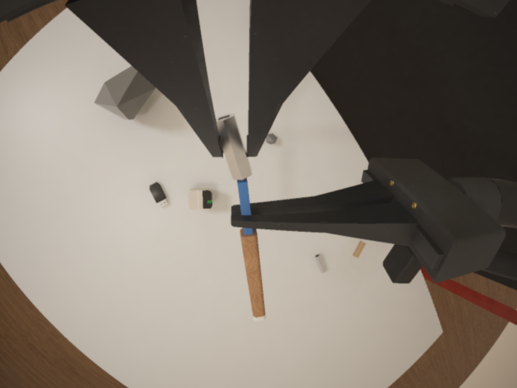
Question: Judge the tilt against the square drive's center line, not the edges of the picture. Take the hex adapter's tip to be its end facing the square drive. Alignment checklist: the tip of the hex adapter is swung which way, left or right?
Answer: right
